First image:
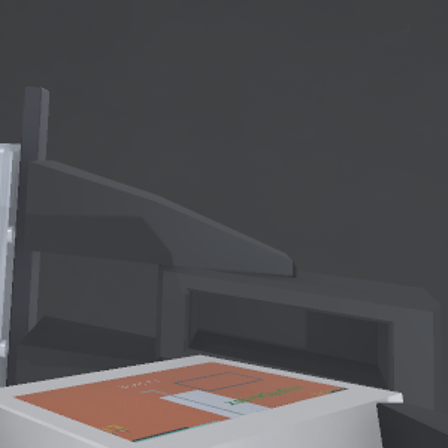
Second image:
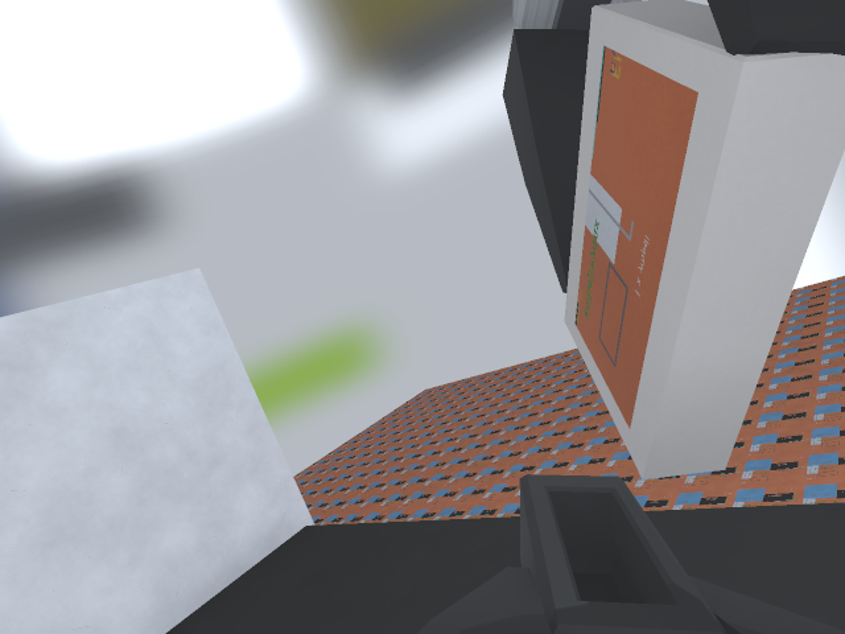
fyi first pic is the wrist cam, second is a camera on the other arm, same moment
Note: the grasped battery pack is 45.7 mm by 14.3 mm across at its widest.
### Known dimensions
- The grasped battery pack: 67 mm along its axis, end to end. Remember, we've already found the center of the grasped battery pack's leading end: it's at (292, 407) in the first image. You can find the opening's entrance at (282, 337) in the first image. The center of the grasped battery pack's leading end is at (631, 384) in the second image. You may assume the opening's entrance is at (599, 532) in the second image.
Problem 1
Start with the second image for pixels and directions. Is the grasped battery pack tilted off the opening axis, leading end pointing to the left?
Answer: Yes
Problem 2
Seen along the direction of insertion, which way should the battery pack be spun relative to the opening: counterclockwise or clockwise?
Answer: It should be spun clockwise.
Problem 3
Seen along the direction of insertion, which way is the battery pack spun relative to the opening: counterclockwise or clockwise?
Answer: It's spun counterclockwise.
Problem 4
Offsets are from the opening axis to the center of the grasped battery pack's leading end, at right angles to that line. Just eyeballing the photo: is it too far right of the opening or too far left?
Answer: It's too far right.
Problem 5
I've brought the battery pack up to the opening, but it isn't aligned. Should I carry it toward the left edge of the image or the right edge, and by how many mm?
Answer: The left edge, 6 mm
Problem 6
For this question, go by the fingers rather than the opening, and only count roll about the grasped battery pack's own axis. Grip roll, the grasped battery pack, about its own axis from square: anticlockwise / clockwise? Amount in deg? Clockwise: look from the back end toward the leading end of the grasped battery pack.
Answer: Anticlockwise, 1°
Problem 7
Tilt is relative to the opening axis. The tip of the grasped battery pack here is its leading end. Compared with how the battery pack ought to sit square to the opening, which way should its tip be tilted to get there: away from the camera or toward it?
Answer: Toward it
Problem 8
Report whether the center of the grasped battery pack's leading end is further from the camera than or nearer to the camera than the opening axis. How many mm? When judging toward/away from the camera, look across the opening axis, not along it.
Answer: Further, 4 mm
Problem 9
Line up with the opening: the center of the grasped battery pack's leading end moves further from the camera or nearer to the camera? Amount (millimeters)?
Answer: Nearer, 4 mm
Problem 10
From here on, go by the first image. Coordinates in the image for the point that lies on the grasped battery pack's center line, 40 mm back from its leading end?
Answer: (161, 441)
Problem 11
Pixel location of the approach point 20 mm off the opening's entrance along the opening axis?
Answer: (281, 359)
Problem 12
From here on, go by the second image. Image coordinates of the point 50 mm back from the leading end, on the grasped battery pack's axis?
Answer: (677, 143)
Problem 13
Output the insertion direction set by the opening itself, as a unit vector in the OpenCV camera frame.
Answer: [0.02, 1.00, 0.05]
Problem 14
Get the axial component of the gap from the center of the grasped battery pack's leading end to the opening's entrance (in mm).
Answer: 30 mm
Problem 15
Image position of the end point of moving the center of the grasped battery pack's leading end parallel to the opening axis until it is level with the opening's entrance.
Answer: (630, 528)
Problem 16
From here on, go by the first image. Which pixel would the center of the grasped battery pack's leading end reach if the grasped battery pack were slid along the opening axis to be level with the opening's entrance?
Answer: (291, 366)
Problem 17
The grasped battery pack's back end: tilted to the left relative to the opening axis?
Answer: Yes
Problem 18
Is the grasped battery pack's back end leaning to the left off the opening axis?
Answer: Yes
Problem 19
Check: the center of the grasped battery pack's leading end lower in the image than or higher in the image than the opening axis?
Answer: Lower
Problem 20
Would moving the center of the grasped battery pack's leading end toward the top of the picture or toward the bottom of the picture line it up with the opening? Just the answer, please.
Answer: Up
